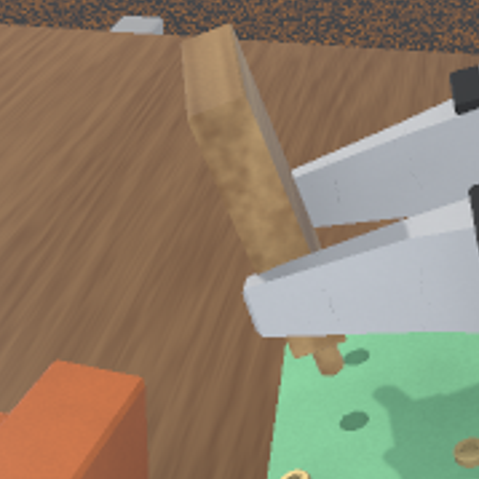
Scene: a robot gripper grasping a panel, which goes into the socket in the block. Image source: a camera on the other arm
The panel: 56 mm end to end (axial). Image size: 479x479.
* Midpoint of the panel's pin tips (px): [324, 335]
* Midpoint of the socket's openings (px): [355, 387]
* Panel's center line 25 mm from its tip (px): [277, 225]
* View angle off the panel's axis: 52.9°
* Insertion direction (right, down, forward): [0.30, 0.88, 0.37]
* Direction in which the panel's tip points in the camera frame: [0.34, 0.82, 0.46]
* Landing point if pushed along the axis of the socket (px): [343, 390]

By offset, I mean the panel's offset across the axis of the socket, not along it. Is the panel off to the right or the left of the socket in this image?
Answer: The left

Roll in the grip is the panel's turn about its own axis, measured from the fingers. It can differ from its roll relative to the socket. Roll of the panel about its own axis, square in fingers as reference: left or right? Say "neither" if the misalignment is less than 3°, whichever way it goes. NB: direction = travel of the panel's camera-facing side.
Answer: Right

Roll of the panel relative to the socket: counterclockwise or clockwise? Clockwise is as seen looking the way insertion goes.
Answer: Counterclockwise

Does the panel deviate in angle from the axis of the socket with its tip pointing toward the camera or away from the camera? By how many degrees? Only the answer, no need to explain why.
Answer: 6.2° away

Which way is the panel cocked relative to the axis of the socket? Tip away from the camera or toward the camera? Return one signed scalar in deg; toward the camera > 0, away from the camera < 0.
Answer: -6.2
